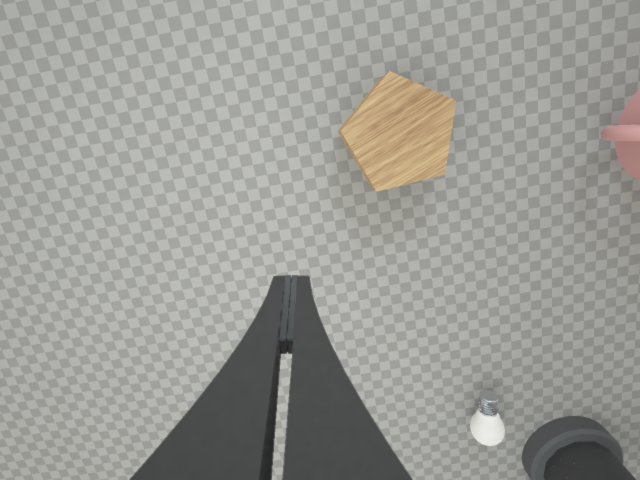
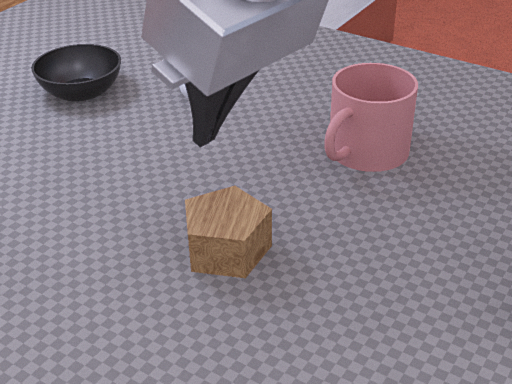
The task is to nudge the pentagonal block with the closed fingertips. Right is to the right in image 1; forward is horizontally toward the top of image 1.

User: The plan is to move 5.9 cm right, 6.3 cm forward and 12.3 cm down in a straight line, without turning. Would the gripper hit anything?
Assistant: No
